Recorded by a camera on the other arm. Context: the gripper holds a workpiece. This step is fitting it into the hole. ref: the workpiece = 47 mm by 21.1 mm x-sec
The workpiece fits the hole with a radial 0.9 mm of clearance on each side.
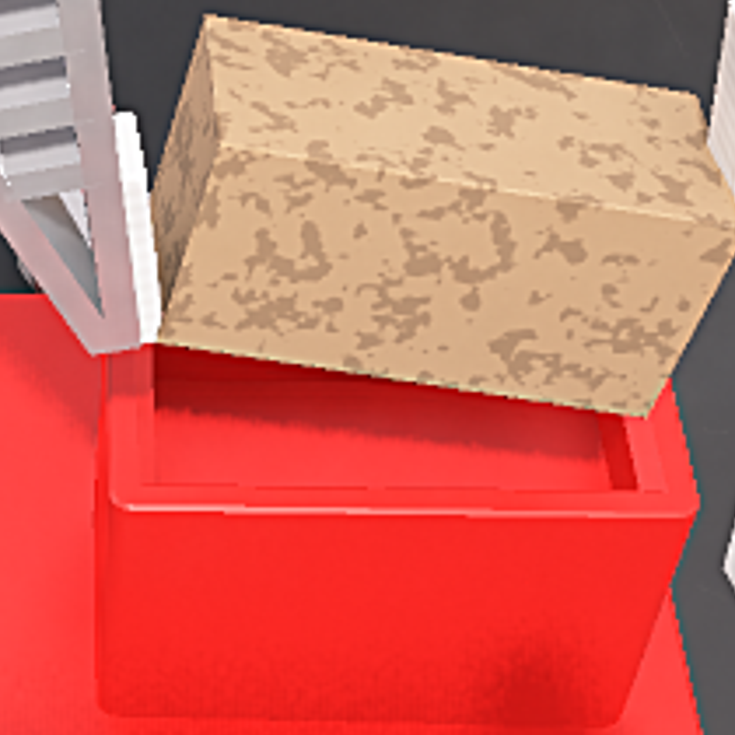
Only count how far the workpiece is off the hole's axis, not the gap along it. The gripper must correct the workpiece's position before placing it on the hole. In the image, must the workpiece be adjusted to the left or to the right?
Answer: To the right
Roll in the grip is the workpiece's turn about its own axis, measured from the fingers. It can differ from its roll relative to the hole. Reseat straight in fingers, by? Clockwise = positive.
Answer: -5°
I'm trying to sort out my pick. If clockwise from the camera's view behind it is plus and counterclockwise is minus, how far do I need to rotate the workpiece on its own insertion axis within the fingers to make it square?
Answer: -5°
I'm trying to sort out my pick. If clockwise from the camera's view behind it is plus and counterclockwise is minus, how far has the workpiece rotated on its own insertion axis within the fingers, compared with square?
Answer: 5°
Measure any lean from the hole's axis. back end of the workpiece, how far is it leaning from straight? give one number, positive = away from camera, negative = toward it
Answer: +8°
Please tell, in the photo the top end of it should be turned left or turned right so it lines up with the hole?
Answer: left
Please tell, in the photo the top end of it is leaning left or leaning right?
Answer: right
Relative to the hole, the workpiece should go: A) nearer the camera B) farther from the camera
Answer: B
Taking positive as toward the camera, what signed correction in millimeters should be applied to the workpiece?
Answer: -8.8 mm
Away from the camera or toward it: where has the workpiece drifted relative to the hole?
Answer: Toward it
